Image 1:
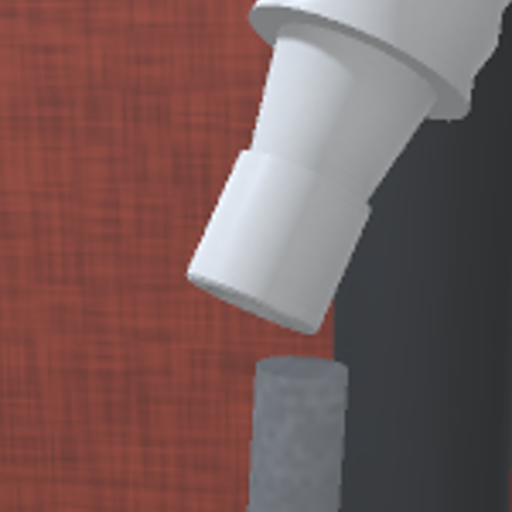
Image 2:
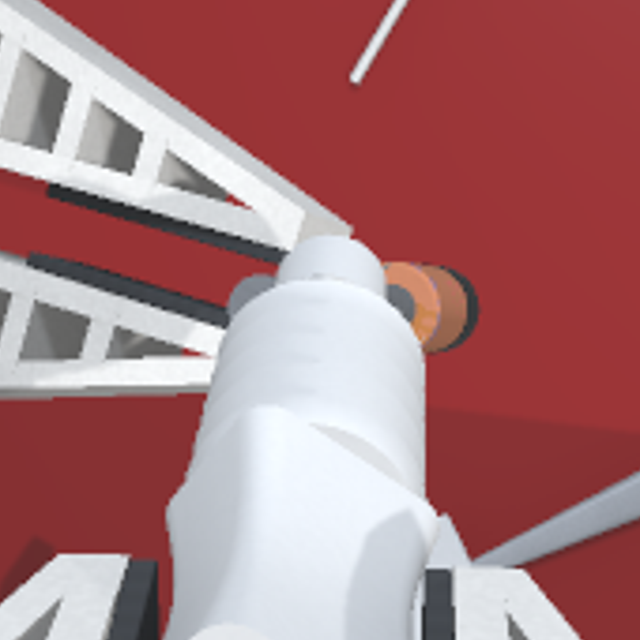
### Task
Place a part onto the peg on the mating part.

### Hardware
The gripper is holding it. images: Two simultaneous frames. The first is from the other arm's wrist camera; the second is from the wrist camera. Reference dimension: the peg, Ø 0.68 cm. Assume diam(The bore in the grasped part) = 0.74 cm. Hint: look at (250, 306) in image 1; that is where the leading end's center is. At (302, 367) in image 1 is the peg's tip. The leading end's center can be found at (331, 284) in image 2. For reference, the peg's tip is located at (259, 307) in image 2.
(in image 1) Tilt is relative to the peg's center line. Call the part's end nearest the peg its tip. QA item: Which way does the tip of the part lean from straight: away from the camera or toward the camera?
The tip leans 17° toward the camera.
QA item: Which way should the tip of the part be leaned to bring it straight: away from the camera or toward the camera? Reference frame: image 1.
The tip should be leaned 17° away from the camera.
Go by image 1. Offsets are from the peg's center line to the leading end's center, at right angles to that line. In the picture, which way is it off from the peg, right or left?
left
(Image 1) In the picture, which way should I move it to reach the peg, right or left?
right
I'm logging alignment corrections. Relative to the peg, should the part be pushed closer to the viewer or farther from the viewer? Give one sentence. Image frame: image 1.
It should be pushed closer to the viewer.
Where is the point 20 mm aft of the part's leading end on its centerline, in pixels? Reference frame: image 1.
(353, 75)
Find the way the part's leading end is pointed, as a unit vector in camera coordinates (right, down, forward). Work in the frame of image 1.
[-0.40, 0.91, -0.06]
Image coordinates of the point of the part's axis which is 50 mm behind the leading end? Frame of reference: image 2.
(299, 545)
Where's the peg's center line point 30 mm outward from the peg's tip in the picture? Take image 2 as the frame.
(155, 307)
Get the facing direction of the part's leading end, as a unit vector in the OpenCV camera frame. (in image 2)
[0.04, -0.44, 0.90]
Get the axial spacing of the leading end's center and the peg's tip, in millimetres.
3 mm
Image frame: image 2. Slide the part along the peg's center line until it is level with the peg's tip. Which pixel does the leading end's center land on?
(337, 285)
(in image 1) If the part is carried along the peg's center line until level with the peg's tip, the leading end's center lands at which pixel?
(248, 340)
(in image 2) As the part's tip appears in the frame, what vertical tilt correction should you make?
Tip tilted down
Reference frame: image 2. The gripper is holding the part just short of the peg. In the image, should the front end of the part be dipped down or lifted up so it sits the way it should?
down
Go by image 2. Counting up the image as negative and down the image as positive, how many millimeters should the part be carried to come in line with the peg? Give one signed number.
+3 mm
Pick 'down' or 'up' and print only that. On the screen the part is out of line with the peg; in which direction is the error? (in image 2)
up
